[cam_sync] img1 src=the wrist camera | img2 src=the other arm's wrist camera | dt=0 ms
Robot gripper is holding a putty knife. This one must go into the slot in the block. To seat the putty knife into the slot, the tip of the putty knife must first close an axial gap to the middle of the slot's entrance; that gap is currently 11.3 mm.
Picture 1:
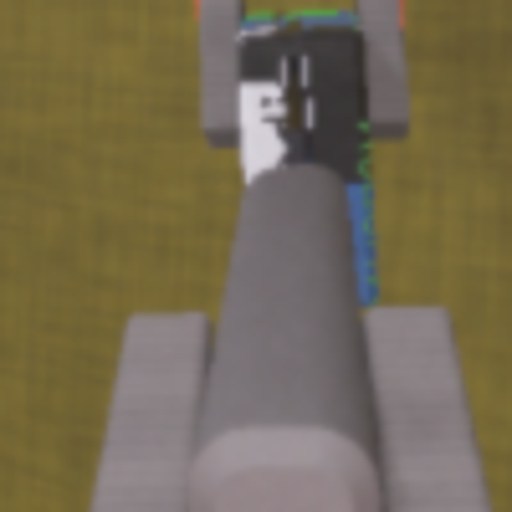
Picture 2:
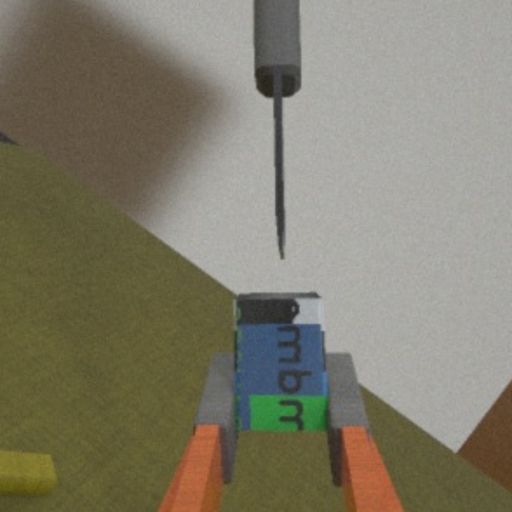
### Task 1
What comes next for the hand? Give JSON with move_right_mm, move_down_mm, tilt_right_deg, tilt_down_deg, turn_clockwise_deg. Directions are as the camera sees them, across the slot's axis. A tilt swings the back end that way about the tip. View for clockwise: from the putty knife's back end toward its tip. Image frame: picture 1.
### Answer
{"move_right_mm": -0.2, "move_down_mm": 0.1, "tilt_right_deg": 0, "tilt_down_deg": 0, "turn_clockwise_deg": 0}
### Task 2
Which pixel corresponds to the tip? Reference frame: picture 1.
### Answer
[301, 155]
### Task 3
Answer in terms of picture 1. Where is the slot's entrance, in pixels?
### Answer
[299, 142]
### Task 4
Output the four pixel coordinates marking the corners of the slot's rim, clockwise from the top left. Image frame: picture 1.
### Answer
[285, 58], [304, 57], [313, 225], [295, 226]
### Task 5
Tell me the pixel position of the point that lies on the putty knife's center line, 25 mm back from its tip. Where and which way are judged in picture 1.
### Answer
[299, 192]
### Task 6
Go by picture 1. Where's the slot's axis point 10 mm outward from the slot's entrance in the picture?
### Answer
[299, 154]
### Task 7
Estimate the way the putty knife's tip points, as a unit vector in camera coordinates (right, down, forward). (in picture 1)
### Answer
[0.11, -0.06, 0.99]
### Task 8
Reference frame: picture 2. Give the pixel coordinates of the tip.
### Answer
[281, 254]
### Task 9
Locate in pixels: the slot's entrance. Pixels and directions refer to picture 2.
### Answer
[283, 295]
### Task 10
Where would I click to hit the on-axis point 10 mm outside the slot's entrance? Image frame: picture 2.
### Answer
[282, 258]
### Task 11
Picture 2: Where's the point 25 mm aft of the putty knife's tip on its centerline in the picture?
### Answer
[279, 167]
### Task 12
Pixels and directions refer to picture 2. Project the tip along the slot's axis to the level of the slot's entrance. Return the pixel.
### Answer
[282, 295]
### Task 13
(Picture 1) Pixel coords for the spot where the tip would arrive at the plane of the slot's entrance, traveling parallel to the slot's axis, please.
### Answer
[301, 141]
